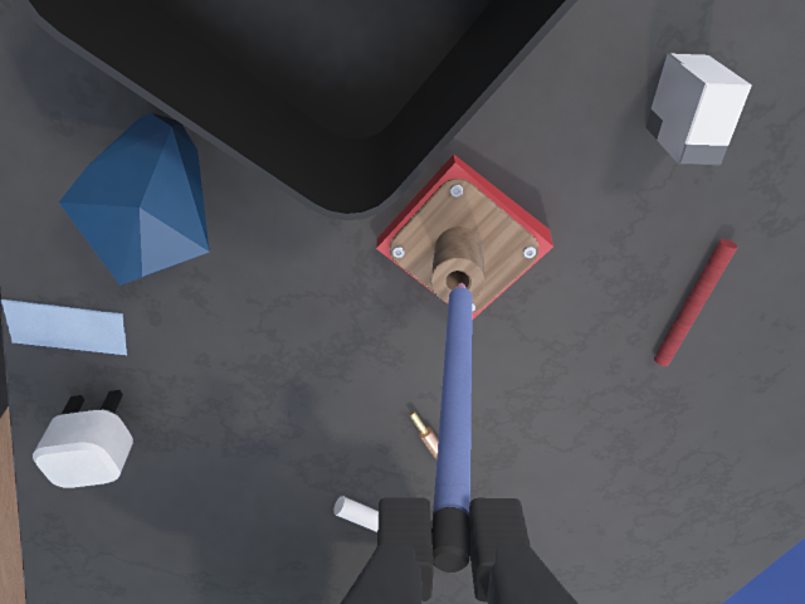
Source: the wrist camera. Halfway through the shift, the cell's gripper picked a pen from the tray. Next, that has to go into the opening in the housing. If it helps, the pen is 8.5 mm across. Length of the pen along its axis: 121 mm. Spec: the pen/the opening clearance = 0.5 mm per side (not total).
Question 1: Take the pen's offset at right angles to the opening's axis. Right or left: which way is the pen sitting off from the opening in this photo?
right

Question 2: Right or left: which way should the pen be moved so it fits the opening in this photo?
left

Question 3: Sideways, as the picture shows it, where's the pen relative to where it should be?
Too far right

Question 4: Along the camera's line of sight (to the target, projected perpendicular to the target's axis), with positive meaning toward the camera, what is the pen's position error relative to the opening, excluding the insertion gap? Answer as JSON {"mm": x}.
{"mm": 4}
